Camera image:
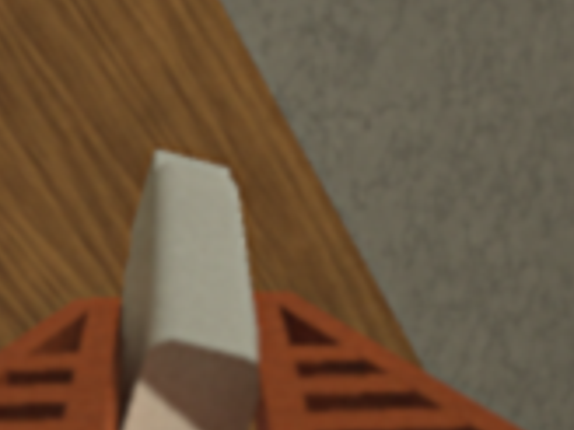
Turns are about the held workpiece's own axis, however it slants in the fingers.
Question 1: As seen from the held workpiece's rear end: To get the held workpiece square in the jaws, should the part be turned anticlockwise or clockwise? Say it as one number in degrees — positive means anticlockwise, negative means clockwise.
17.6
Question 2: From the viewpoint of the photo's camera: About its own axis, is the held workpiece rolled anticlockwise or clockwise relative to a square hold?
clockwise
